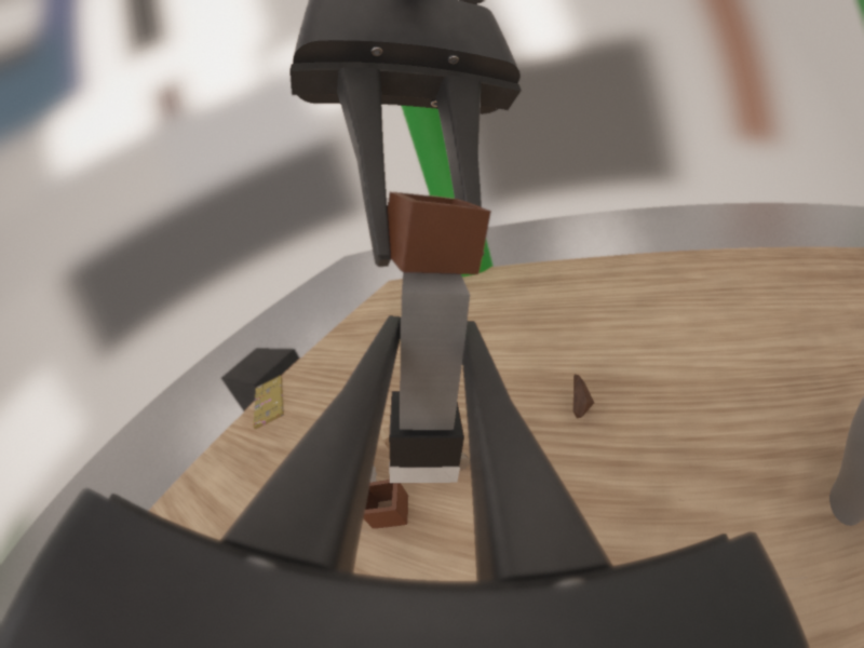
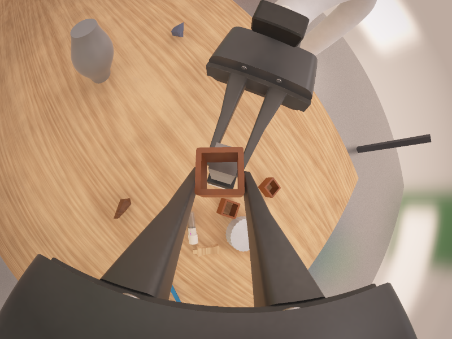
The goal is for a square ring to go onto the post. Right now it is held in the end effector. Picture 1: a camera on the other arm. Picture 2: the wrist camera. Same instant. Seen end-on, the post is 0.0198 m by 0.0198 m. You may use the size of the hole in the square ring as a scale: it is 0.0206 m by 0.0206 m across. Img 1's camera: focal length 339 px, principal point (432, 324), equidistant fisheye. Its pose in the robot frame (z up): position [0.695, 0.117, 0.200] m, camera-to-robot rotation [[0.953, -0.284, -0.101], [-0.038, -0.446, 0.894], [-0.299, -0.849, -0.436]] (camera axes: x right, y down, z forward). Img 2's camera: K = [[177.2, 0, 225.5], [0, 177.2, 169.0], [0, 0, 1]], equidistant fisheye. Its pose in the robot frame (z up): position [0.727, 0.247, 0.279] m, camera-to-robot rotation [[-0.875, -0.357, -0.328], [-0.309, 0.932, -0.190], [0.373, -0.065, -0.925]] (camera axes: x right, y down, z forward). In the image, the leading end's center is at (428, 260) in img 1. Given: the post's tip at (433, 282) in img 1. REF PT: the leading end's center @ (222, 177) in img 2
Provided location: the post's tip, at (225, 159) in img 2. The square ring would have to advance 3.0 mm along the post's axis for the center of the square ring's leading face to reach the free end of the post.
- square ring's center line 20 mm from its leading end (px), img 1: (436, 204)
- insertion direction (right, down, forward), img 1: [-0.06, 0.89, 0.44]
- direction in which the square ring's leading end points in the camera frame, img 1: [-0.15, 0.89, 0.44]
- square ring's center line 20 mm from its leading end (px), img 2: (219, 170)
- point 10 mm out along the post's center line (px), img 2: (226, 155)
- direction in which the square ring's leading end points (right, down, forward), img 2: [0.05, 0.22, 0.98]
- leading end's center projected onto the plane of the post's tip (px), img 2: (222, 177)
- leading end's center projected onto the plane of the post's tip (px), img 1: (427, 269)
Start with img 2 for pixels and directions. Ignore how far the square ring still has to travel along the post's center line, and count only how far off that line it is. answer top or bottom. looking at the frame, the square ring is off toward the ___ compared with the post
bottom
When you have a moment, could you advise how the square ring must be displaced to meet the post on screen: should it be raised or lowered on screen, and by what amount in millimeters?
Raised, 13.3 mm
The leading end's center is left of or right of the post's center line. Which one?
left
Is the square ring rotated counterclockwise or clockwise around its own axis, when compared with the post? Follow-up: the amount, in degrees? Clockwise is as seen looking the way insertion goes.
counterclockwise, 17°
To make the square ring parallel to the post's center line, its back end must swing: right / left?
right
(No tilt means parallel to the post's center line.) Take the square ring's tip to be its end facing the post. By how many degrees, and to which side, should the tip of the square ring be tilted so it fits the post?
5° to the left
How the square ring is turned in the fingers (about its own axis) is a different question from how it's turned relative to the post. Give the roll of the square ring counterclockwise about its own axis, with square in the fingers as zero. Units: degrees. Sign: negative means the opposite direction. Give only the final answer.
5
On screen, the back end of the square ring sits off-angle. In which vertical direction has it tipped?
Up
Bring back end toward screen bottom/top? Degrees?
Toward screen bottom, 2°
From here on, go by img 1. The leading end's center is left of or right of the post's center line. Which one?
left
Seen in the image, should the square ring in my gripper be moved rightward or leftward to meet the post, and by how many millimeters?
Rightward, 2.4 mm
